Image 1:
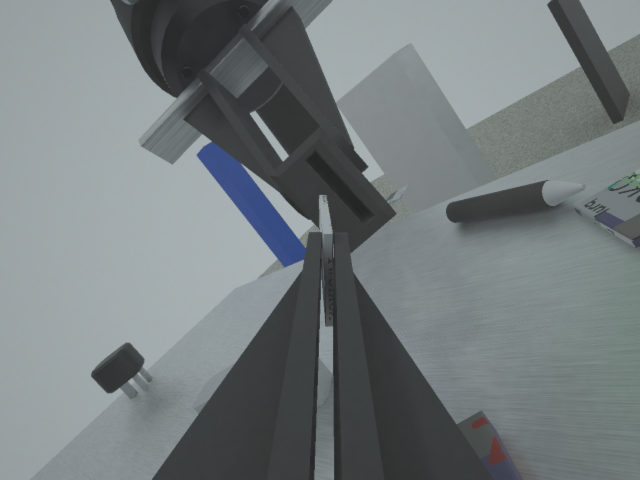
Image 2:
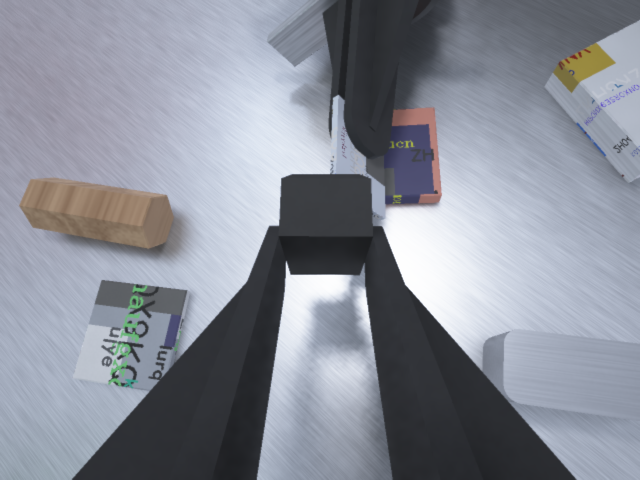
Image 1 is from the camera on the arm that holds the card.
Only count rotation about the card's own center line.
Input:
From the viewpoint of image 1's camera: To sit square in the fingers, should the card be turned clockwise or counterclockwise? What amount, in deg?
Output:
clockwise, 2 degrees
